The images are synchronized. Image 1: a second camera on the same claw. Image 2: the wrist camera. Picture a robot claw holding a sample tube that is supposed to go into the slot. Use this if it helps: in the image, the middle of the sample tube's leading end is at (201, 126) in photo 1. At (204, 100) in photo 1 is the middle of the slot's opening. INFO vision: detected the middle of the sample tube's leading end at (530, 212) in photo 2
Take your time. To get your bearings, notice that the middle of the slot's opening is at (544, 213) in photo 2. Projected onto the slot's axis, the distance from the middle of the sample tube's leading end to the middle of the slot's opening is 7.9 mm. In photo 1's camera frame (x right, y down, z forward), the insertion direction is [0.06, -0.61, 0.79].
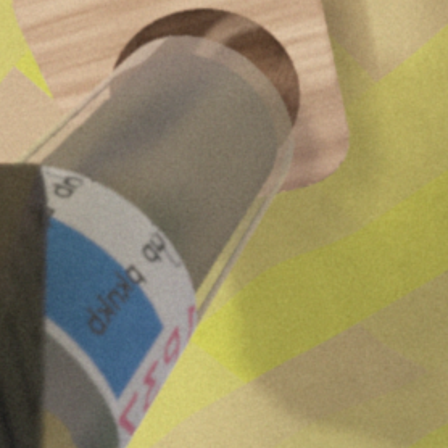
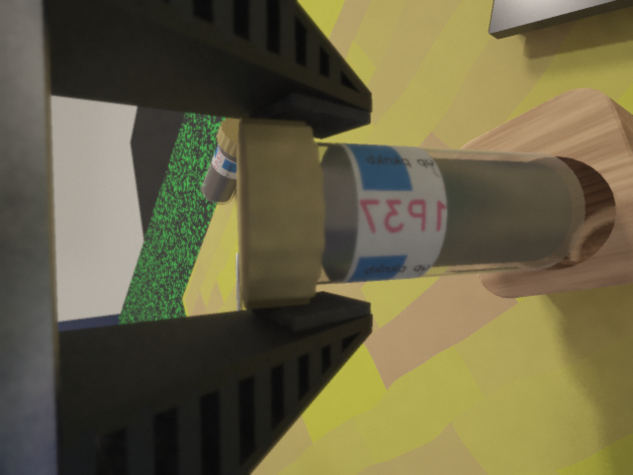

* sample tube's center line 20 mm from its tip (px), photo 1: (137, 205)
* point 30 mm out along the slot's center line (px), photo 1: (194, 221)
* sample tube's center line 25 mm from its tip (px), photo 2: (441, 213)
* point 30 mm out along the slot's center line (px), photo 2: (483, 210)
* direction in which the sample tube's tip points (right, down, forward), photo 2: [0.96, -0.03, 0.28]
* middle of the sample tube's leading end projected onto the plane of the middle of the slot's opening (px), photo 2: (544, 212)
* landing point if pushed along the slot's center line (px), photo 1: (204, 99)

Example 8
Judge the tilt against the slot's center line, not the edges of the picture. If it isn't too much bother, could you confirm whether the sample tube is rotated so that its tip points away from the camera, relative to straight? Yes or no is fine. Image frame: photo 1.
No

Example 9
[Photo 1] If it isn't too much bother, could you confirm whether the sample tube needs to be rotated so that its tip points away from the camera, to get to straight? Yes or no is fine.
Yes

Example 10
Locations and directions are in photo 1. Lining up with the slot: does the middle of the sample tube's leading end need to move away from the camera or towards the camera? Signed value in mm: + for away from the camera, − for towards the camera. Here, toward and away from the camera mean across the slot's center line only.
0.2

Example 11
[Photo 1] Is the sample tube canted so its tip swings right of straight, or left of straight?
Right

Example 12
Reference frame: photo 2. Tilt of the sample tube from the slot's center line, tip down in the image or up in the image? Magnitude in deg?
3° up

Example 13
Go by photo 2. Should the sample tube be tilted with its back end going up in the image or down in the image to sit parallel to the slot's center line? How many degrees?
3° up
